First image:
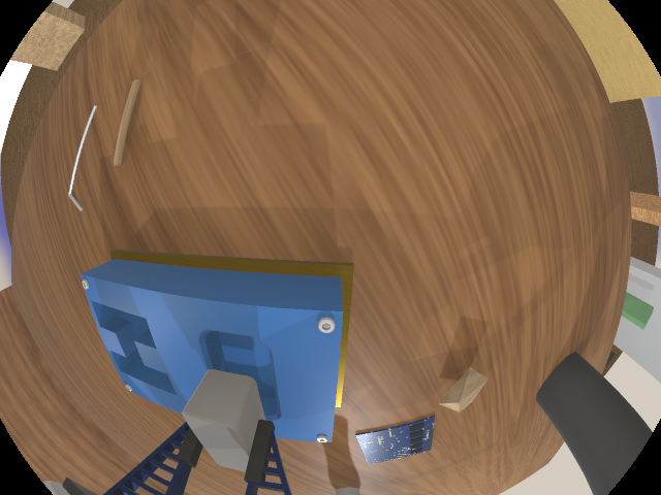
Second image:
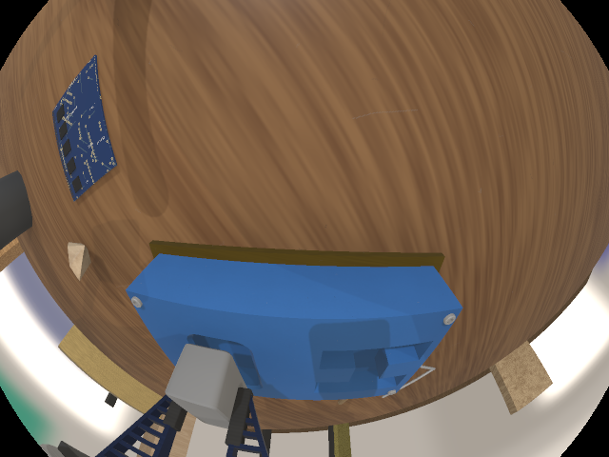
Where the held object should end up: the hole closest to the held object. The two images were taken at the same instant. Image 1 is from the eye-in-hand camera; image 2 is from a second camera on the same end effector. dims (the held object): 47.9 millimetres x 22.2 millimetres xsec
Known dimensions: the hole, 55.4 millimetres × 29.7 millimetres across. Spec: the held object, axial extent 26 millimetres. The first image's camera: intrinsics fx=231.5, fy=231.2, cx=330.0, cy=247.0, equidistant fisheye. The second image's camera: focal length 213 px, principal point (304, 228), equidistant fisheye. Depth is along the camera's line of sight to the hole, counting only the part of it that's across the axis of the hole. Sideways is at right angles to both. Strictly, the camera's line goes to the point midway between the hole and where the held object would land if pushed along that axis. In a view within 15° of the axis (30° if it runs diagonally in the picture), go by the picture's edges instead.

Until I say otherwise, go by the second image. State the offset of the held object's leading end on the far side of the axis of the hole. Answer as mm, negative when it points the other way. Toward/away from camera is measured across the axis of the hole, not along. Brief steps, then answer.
The second image: leading end at (220, 371), hole at (228, 367)
The first image: leading end at (241, 406), hole at (241, 383)
Let g be the gap along the axis, d the offset away from the second image's camera, and s the offset to the right in the second image
s ≈ -3.2 mm
In the second image it looks 3.1 mm out along the axis: 0.92 g + 0.39 d + 0.01 s = 3.1
In the first image it looks 10.7 mm out along the axis: 0.8 g - 0.6 d + 0.05 s = 10.7
Solving: g = 7.1 mm, d = -8.7 mm
Answer: -8.7

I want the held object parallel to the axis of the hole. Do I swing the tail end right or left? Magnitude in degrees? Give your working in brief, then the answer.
Leading end at (220, 371)
20 mm back along its center line: (210, 406)
If it were straight, that would be at (210, 406)
The difference has a component of 0.0 px left
At about 2.27 px/mm, that's 0.0 / 2.27 = 0.0 mm
Its tail end leans asin(0.0 / 20) = 0° that way
Answer: 0°

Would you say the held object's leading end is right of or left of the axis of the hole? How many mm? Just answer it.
3.2 mm left
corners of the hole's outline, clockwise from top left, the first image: (199, 330), (266, 341), (278, 420), (226, 410)
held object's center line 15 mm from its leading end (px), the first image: (231, 431)
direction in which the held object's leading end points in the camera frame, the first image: [0.01, -0.24, 0.97]
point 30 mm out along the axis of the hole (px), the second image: (215, 417)
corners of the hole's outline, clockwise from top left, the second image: (186, 334), (246, 345), (261, 389), (216, 381)
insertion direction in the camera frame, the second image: [0.02, -0.44, 0.90]
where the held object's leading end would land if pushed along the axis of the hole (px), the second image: (224, 359)
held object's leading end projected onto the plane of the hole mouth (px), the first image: (245, 395)

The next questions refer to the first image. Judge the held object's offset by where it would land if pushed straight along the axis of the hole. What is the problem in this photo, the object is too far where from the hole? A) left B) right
B

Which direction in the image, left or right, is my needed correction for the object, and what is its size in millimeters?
Left, 3.7 mm
